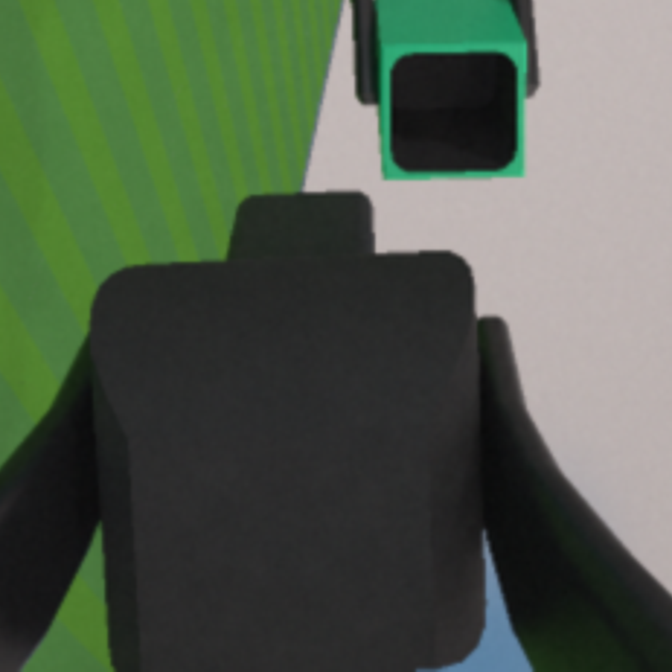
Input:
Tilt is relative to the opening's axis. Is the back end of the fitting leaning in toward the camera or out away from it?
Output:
toward
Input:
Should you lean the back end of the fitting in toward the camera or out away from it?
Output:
away
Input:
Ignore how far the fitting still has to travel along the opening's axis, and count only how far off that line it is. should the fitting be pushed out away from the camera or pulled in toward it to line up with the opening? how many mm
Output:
pulled in toward the camera, 3 mm
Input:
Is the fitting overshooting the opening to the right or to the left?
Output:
left
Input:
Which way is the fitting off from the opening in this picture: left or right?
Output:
left
